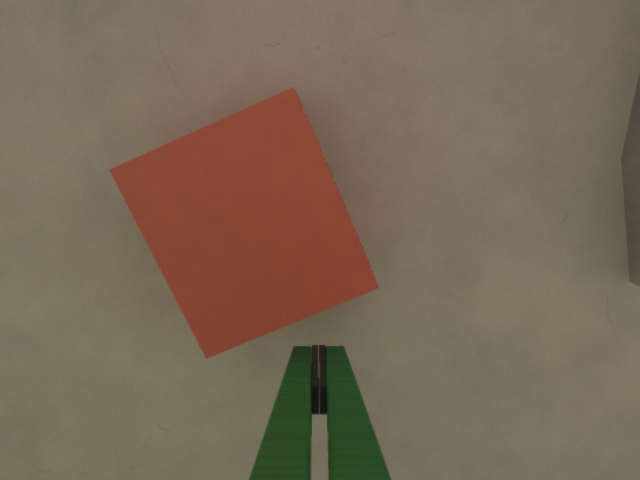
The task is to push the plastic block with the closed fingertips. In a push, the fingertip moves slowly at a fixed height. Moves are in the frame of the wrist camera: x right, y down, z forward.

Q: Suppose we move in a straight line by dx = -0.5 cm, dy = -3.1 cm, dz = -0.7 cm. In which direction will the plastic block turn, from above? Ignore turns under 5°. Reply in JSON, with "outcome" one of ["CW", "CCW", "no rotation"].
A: {"outcome": "CCW"}

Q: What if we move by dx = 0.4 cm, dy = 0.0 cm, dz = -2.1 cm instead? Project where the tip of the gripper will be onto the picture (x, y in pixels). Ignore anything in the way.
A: (334, 374)

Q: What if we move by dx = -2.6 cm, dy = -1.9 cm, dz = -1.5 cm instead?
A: (230, 305)
